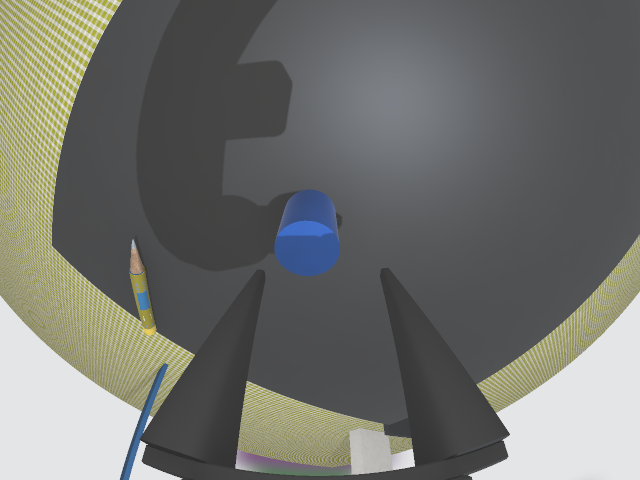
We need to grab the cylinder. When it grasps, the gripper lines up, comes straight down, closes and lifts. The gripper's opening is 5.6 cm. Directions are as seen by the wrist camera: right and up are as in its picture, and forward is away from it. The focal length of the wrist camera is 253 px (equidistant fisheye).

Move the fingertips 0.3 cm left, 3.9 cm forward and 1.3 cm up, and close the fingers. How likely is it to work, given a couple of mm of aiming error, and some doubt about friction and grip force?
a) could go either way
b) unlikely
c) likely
a

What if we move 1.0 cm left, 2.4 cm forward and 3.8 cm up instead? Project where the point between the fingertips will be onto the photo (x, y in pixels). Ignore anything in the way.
(304, 202)

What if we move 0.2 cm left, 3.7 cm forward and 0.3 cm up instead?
(319, 260)
